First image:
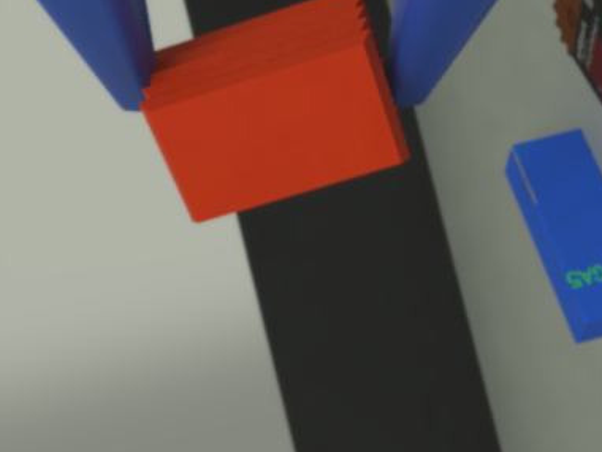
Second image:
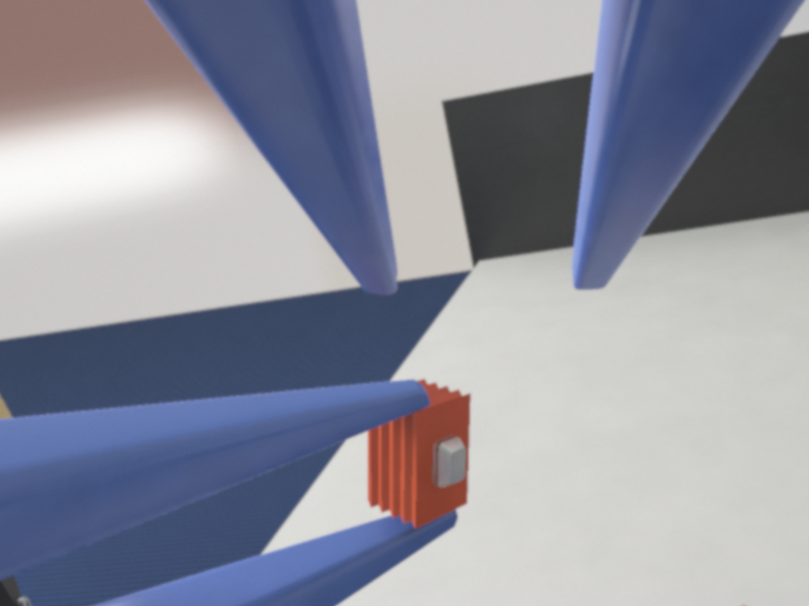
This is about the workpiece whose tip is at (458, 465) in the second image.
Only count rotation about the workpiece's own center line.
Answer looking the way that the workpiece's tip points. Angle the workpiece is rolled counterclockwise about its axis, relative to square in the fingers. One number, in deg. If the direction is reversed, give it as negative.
+18
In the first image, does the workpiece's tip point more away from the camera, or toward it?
Away
